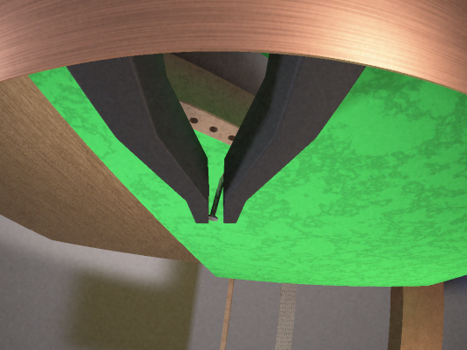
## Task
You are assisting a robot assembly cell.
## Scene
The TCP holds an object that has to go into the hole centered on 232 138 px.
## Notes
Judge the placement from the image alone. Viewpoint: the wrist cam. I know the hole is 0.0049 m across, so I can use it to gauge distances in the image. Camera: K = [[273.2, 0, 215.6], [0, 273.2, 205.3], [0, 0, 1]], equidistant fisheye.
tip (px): (223, 173)
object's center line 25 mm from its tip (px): (212, 216)
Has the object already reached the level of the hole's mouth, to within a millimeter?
no
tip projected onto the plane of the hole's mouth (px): (227, 142)
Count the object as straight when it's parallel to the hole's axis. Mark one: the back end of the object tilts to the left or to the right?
left
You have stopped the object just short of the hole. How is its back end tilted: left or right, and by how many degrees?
Left, 6°
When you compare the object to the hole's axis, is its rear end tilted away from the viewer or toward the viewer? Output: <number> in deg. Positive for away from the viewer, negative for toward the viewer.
0
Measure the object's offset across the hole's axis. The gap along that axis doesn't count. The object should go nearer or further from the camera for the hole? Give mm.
Nearer, 4.5 mm.
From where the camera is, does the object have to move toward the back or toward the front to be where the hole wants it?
front
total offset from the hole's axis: 5.0 mm
